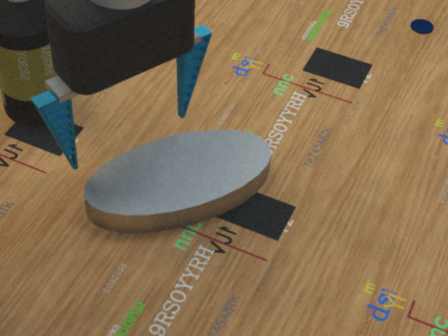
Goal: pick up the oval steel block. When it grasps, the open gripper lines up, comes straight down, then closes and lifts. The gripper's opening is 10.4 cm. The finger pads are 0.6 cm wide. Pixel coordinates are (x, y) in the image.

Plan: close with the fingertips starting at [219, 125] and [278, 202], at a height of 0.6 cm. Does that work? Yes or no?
No
